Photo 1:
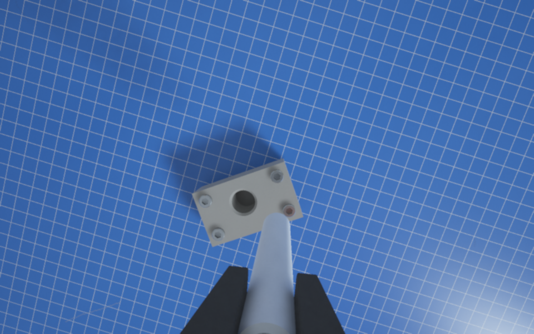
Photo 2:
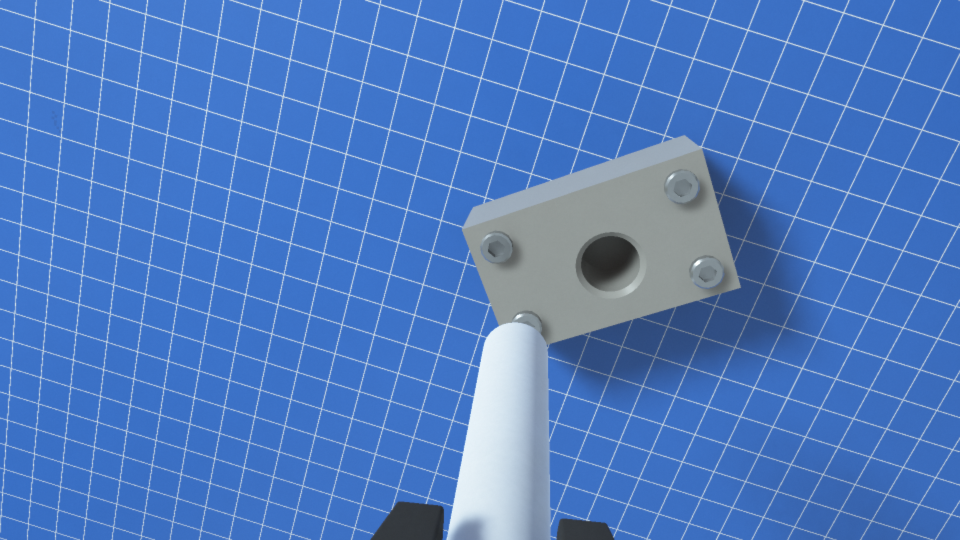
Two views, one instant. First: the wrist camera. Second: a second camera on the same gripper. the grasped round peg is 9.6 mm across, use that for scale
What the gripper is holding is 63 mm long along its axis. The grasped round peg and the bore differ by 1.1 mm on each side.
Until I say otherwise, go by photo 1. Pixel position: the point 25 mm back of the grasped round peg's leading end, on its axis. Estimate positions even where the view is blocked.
(274, 253)
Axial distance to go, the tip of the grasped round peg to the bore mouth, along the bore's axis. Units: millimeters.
37.9 mm
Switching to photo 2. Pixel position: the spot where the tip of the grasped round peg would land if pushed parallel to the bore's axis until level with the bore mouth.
(526, 269)
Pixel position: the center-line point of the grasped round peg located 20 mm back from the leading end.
(509, 419)
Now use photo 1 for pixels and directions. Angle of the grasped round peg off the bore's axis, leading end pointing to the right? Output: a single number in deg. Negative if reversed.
1
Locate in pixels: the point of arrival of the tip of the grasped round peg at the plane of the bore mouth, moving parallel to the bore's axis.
(277, 200)
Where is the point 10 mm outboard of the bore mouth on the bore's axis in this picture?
(240, 207)
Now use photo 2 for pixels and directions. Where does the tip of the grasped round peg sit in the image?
(515, 349)
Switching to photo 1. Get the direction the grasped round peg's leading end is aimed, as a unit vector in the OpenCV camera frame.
[0.06, -0.12, 0.99]
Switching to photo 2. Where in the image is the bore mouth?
(610, 265)
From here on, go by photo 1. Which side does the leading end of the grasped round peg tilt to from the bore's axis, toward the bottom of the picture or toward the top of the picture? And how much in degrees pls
0°
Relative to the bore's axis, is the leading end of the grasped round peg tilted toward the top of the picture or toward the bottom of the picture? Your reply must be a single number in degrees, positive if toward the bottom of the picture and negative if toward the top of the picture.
0
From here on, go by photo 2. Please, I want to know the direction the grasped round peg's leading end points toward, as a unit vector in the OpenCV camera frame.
[0.07, -0.31, 0.95]
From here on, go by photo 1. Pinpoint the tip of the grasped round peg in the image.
(276, 224)
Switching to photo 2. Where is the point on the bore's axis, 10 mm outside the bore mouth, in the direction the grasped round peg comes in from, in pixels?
(614, 282)
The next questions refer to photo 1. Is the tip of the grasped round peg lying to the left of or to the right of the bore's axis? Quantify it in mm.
right, 16.7 mm
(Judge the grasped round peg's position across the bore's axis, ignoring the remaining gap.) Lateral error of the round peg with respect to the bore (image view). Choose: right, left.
Right
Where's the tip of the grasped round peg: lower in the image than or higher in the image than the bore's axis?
higher
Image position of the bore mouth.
(243, 202)
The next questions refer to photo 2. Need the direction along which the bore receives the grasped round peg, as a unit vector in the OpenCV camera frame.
[0.10, -0.31, 0.95]
